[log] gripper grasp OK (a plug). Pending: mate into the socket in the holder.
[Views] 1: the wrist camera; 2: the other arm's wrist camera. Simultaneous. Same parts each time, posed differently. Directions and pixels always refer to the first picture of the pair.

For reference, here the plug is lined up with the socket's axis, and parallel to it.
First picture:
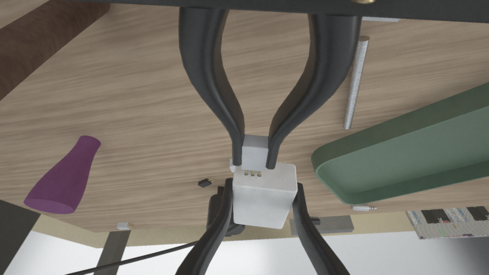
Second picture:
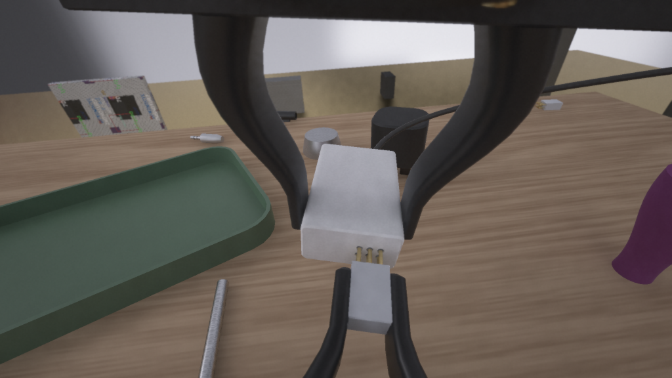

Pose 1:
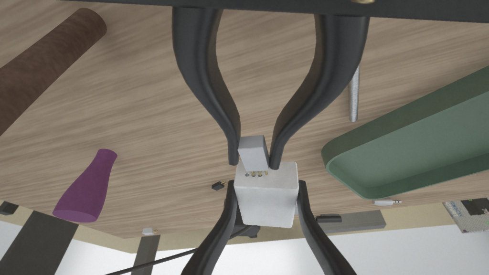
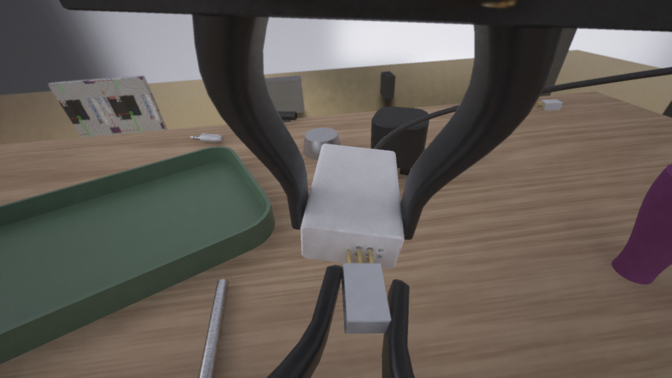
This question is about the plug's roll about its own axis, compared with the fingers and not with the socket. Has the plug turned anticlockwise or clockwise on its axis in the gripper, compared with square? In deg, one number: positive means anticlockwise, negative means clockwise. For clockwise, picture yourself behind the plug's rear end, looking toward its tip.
0

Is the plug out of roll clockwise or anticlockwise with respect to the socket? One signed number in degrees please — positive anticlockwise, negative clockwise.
0

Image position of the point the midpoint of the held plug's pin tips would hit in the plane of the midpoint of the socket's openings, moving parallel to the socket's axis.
[260, 172]

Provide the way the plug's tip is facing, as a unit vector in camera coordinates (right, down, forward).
[0.24, 0.69, 0.68]

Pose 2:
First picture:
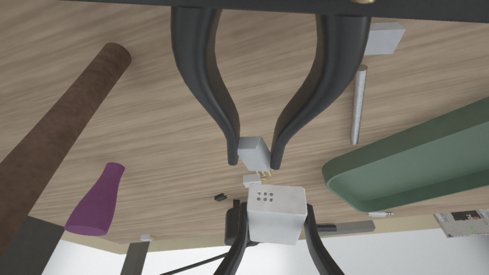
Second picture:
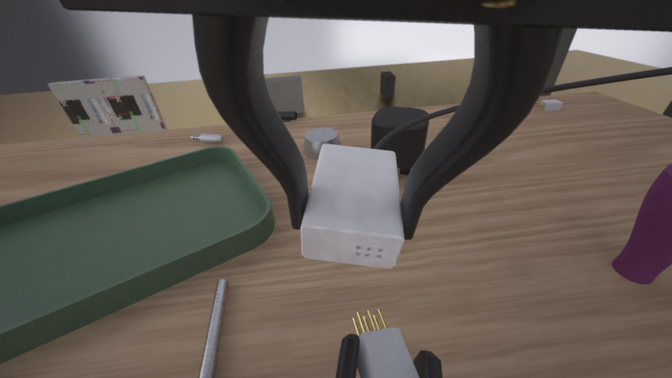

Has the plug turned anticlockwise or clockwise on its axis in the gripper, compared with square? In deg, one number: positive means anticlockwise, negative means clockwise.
-15

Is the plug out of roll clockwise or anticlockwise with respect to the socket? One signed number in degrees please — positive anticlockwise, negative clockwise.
-15

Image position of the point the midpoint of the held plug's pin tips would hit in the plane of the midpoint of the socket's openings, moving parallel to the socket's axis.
[265, 190]

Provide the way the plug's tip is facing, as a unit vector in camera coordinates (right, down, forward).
[0.42, 0.68, 0.61]

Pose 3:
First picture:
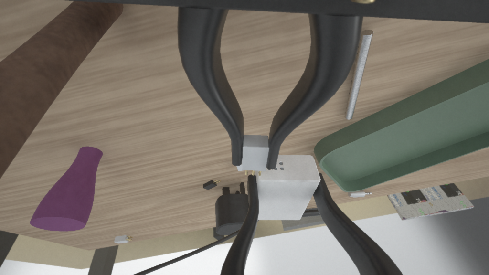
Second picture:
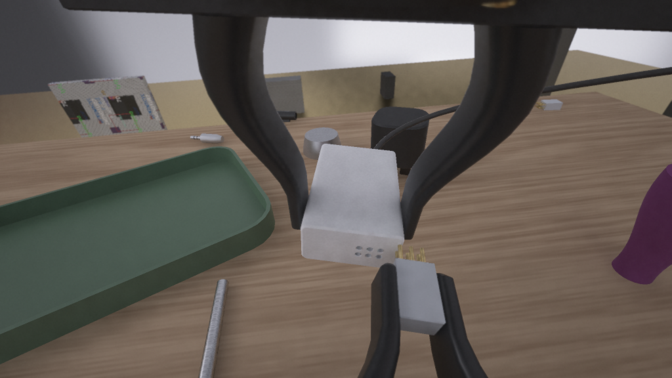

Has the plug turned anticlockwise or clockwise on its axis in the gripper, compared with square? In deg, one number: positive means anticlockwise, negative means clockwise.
4

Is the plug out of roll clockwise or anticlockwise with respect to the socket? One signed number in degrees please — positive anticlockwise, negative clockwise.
-2

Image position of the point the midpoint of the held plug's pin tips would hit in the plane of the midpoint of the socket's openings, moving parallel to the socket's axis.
[253, 171]

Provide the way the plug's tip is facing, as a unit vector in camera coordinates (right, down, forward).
[-0.02, 0.71, 0.70]

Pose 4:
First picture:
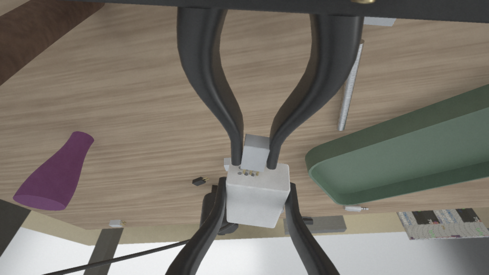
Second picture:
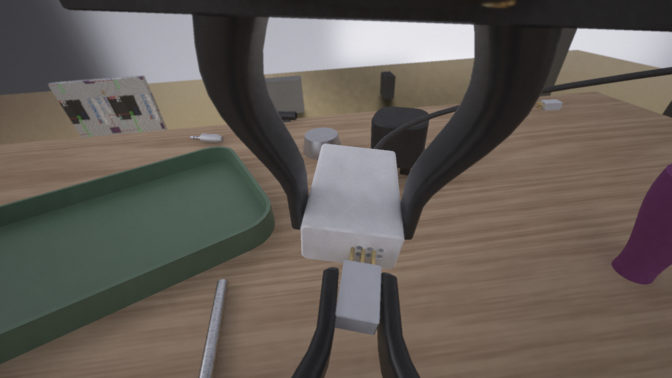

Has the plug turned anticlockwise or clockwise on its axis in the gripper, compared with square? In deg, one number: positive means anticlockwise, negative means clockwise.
0

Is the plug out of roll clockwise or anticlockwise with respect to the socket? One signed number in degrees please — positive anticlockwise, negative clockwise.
0

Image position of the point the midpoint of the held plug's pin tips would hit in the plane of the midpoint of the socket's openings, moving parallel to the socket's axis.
[250, 171]

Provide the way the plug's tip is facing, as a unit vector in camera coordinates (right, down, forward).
[-0.10, 0.69, 0.71]

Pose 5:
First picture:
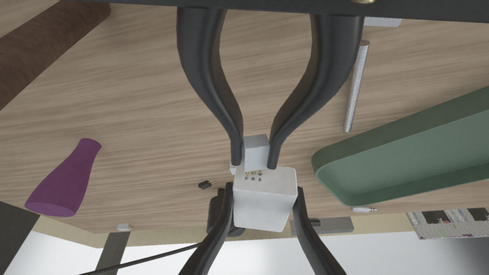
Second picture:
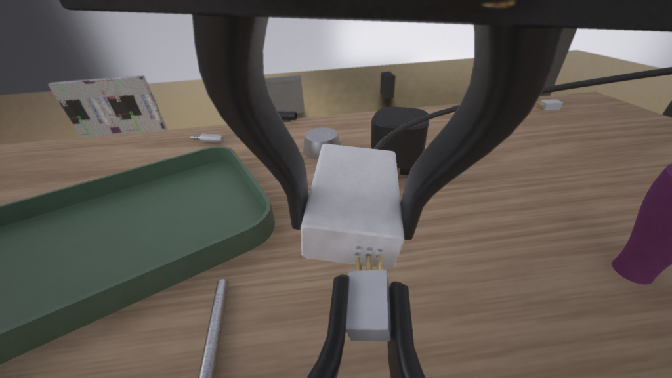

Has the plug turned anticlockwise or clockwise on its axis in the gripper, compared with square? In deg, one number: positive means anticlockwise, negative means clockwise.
18

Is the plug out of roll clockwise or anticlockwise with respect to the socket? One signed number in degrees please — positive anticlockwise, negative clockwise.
18

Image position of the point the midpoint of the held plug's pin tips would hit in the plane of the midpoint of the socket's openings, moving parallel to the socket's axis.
[252, 173]

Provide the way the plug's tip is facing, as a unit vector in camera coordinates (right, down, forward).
[-0.02, 0.71, 0.71]
